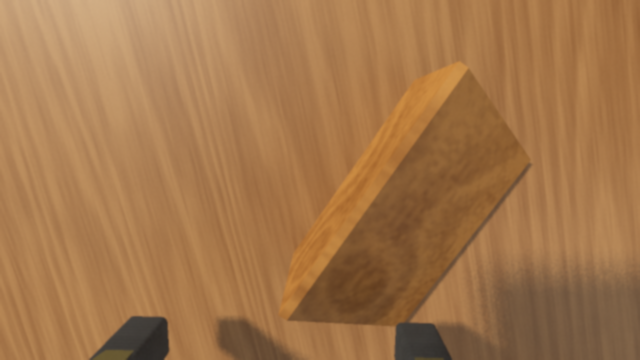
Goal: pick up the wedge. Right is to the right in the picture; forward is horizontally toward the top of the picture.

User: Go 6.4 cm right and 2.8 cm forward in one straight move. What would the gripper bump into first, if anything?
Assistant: The wedge
